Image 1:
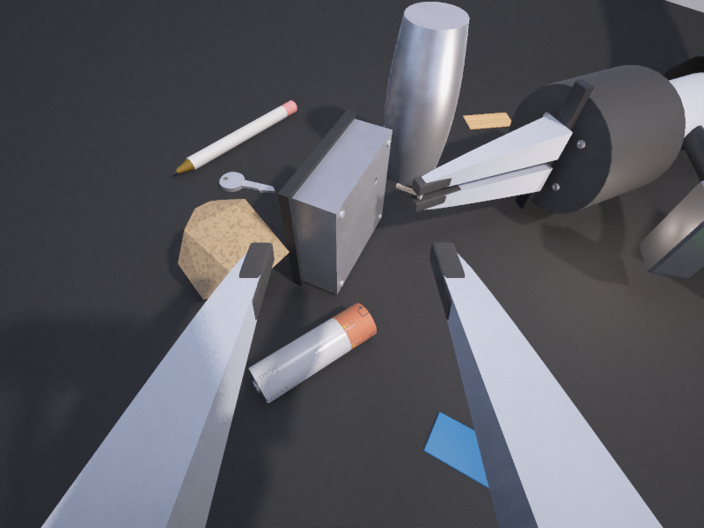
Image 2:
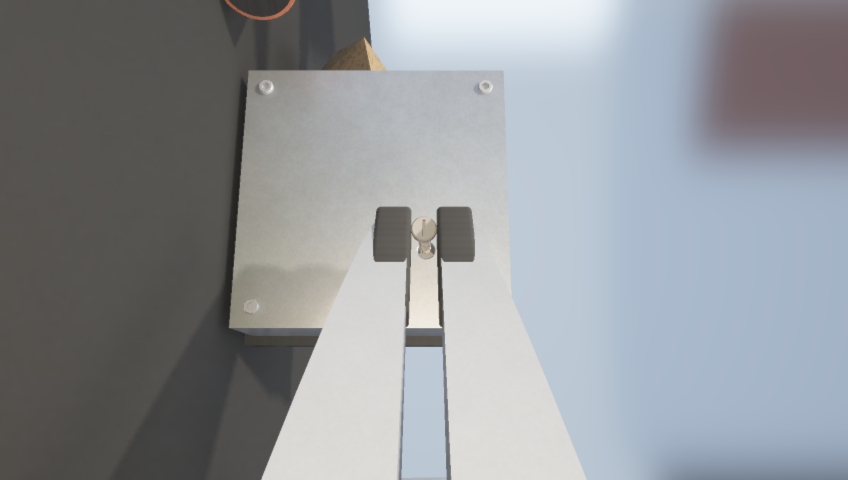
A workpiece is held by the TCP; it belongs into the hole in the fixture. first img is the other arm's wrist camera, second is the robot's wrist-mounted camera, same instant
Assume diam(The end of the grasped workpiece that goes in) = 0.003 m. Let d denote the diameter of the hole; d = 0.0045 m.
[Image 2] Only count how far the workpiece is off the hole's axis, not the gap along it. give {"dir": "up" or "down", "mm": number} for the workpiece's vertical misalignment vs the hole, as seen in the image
{"dir": "down", "mm": 2.4}

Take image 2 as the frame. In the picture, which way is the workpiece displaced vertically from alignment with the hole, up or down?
Down

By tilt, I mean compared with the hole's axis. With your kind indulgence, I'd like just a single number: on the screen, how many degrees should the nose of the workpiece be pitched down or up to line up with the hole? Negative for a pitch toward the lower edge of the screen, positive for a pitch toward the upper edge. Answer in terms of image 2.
+2.8°

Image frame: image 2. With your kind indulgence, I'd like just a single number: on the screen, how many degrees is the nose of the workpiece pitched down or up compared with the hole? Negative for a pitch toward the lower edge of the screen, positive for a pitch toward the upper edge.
-2.8°

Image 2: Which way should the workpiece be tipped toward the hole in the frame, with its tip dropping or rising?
rising
